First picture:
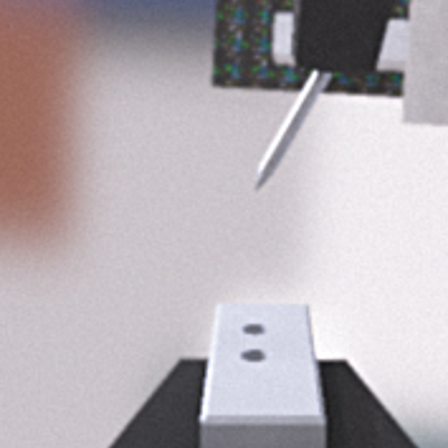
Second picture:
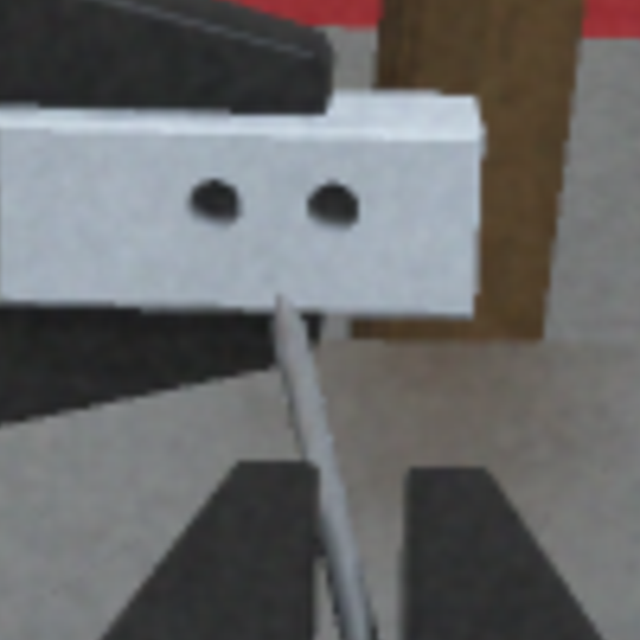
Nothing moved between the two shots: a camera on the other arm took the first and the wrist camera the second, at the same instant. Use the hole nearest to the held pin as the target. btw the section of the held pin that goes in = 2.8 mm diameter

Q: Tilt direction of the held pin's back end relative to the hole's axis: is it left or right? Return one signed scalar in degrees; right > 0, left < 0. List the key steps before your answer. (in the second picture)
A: Leading end at (279, 292)
30 mm back along its center line: (348, 589)
If it were straight, that would be at (259, 417)
The difference has a component of 85.6 px right
At about 13.96 px/mm, that's 85.6 / 13.96 = 6.1 mm
Its back end leans asin(6.1 / 30) = 12° that way, so its leading end points left
=> 12
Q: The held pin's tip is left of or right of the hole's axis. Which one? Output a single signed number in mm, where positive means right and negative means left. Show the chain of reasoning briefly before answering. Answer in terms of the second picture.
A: Leading end at (279, 292), hole at (333, 209)
Gap along the axis ≈ 27.7 mm
Pushed straight in, it lands at (292, 208)
Its miss has a component of 40.3 px left
Scale that way ≈ 10.39 px/mm
Offset = 40.3 / 10.39 = 3.9 mm
=> -3.9
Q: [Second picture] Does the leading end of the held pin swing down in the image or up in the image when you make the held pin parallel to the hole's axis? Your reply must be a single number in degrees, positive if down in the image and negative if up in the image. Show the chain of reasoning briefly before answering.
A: Leading end at (279, 292)
30 mm back along its center line: (348, 589)
If it were straight, that would be at (259, 417)
The difference has a component of 198.4 px down in the image
At about 12.97 px/mm, that's 198.4 / 12.97 = 15.3 mm
Its back end leans asin(15.3 / 30) = 31° that way, so its leading end points up in the image
=> 31
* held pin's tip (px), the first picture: (254, 190)
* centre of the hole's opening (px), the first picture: (255, 329)
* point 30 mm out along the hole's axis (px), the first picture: (254, 172)
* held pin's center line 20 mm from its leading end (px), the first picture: (313, 89)
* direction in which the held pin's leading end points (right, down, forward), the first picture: [-0.51, 0.86, 0.07]
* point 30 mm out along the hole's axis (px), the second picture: (325, 300)
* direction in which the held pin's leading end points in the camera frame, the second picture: [-0.18, -0.72, 0.67]
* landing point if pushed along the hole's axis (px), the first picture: (255, 337)
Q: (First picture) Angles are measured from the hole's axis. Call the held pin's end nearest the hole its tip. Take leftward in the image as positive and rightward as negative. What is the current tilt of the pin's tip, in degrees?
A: 30°
